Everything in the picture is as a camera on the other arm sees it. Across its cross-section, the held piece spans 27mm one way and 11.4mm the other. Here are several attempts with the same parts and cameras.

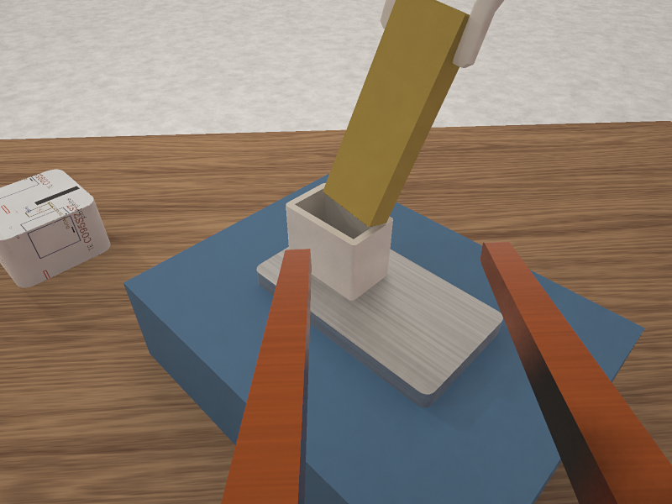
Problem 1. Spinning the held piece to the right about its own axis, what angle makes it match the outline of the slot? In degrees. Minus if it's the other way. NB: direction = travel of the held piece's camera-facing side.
+1.5
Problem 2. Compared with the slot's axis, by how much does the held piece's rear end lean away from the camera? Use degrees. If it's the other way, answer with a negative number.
+9.5
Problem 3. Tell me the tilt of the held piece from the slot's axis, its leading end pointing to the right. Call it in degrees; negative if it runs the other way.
-19.5
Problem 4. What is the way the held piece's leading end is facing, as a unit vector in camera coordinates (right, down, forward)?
[-0.34, 0.80, 0.49]

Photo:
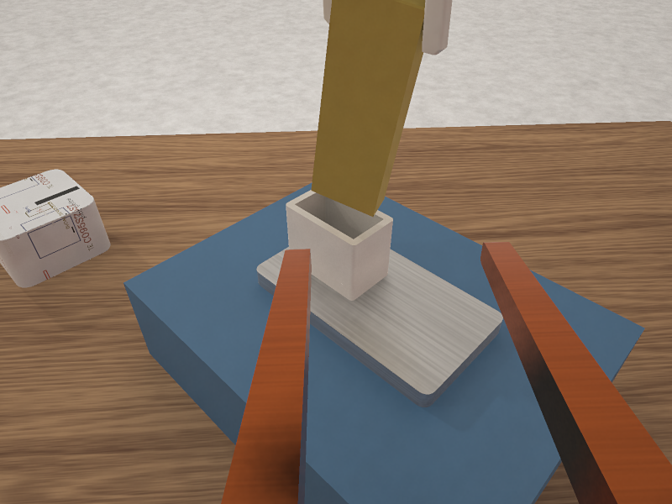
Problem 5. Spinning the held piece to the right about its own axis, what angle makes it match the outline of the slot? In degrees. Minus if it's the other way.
-19.0
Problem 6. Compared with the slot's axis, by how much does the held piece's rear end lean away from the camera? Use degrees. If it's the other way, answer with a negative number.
-10.3
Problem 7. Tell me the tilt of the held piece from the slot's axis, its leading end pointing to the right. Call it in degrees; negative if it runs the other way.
-6.7
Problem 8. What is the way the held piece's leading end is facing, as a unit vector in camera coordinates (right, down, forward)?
[-0.12, 0.63, 0.77]

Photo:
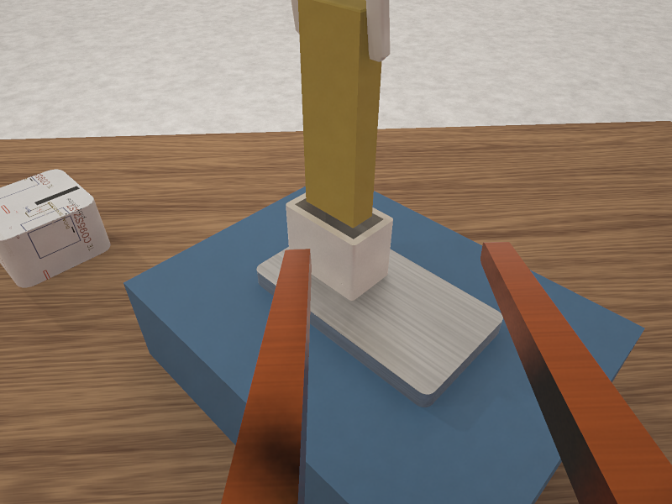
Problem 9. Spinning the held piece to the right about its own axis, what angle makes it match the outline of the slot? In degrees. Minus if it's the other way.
0.0
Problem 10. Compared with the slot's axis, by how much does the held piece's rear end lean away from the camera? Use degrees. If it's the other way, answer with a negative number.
0.0
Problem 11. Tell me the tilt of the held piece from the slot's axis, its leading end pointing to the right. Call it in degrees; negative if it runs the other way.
0.0
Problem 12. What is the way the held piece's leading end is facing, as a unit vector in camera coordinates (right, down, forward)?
[0.00, 0.76, 0.65]

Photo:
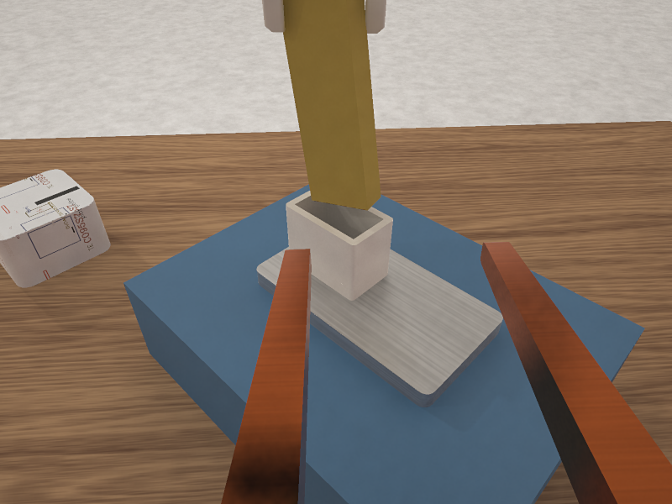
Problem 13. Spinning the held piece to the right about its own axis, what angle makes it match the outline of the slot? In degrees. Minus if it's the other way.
-12.9
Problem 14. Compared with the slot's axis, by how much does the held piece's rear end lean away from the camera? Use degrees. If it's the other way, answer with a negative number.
+6.4
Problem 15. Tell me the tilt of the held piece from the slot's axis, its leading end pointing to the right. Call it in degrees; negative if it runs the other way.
+7.6
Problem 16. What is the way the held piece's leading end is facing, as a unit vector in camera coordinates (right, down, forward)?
[0.13, 0.83, 0.55]

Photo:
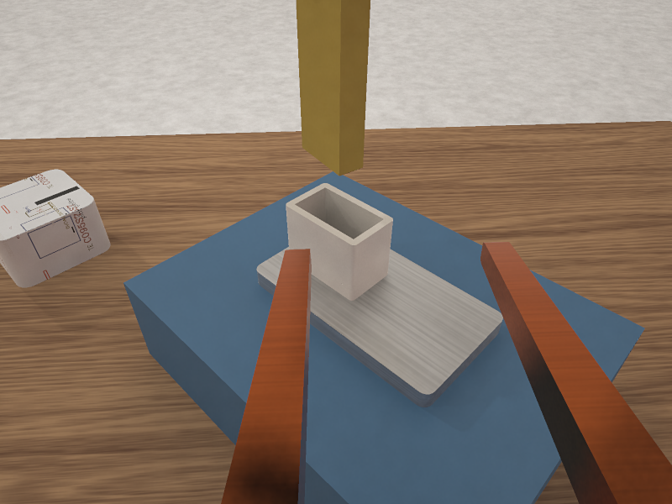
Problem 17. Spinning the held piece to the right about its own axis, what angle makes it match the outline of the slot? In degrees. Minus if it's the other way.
+11.5
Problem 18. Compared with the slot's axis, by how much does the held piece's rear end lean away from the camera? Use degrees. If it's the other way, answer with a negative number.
0.0
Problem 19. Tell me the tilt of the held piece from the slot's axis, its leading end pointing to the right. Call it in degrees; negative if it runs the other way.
0.0
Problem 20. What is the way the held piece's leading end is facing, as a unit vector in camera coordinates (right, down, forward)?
[0.00, 0.76, 0.65]

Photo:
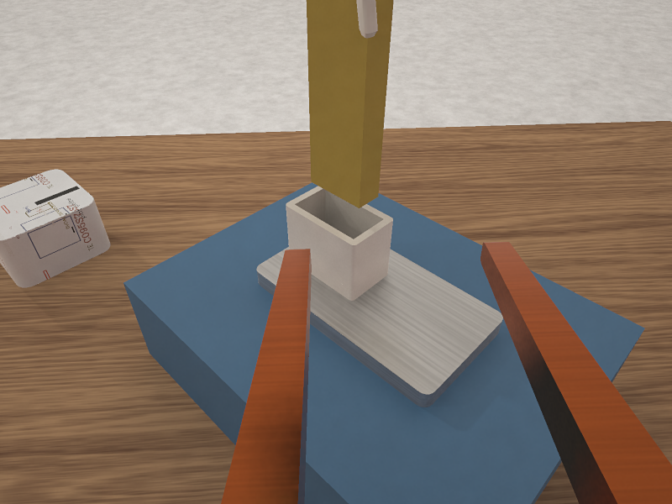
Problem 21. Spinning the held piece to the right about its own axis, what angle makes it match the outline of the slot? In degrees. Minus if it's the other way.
0.0
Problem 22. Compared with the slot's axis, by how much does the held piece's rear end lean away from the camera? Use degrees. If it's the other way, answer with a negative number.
-0.3
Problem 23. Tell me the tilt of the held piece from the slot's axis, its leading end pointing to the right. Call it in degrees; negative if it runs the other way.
-0.3
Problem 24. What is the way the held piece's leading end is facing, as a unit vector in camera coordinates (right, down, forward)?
[-0.01, 0.76, 0.65]

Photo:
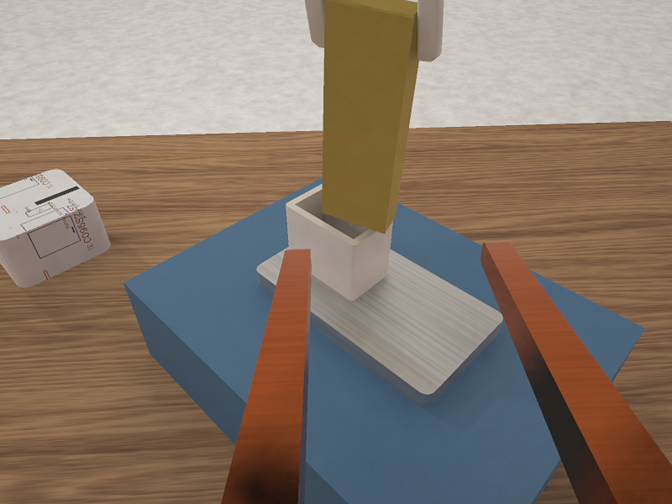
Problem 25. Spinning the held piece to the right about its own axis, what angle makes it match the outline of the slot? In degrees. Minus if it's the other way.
-18.3
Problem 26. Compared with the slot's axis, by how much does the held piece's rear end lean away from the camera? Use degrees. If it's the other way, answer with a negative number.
-4.6
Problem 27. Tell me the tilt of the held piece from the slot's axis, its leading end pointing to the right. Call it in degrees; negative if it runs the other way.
-1.7
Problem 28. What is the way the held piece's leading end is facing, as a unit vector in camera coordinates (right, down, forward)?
[-0.03, 0.71, 0.71]

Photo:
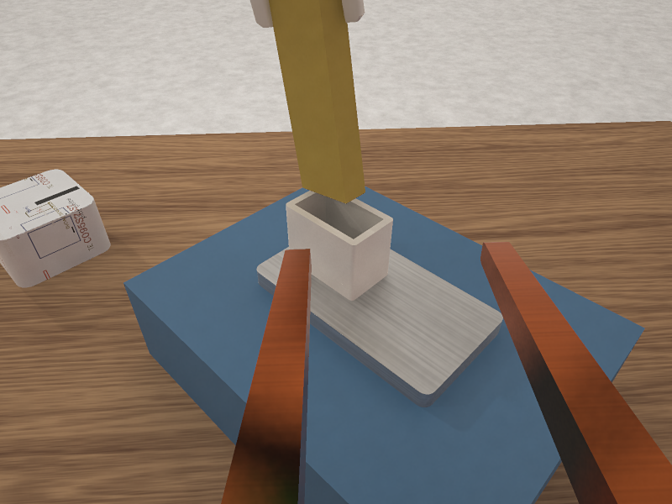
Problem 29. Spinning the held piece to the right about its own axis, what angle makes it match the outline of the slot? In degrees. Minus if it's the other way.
+1.7
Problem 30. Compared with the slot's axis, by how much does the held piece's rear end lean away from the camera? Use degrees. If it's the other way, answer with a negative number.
+6.9
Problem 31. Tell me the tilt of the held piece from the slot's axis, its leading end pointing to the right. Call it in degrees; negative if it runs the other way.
+7.7
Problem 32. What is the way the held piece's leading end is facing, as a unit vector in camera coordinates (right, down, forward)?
[0.13, 0.83, 0.54]
